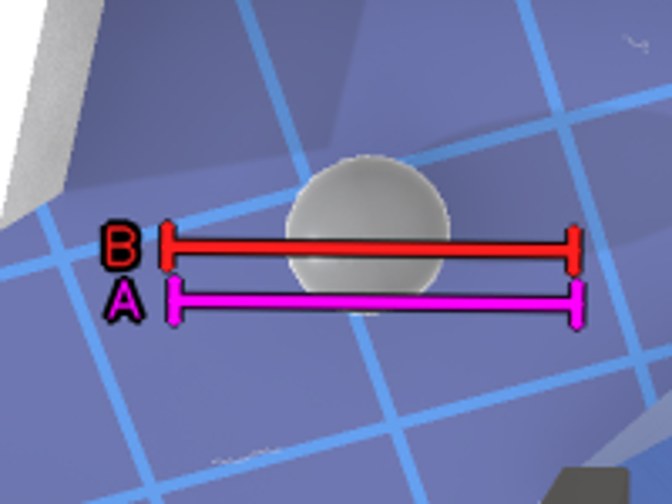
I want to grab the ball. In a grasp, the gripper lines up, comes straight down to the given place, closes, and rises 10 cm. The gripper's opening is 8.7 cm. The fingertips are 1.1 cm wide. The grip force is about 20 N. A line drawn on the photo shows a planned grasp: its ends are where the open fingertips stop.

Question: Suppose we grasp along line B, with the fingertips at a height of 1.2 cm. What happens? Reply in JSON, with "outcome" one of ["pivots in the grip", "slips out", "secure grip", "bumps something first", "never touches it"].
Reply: {"outcome": "secure grip"}
